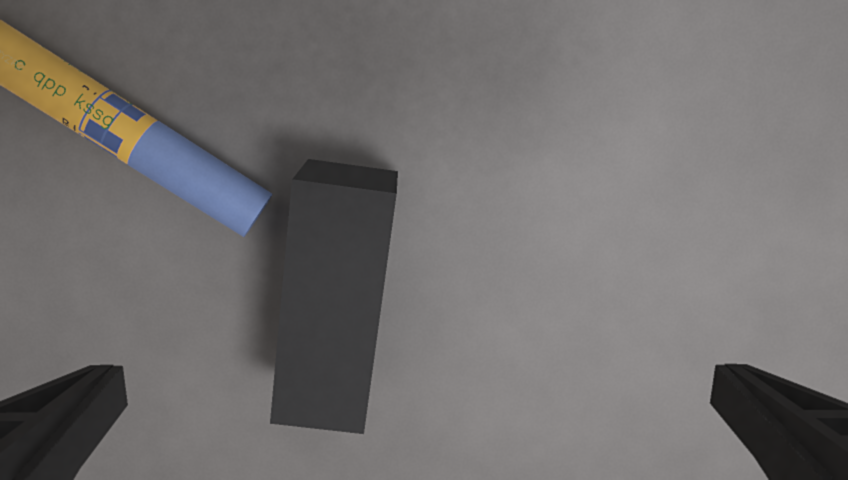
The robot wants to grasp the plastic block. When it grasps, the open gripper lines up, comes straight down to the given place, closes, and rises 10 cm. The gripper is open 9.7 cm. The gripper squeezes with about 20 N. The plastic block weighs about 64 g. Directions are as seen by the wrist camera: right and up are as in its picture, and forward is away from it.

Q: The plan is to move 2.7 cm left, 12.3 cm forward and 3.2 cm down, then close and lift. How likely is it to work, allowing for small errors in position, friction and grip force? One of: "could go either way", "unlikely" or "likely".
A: could go either way

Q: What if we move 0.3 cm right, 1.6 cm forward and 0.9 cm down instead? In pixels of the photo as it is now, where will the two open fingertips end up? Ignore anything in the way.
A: (176, 415) and (690, 413)

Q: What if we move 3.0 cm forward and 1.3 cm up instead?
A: (188, 293) and (652, 293)

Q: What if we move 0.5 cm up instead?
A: (126, 351) and (711, 351)

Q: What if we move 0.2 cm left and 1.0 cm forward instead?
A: (137, 373) and (676, 372)
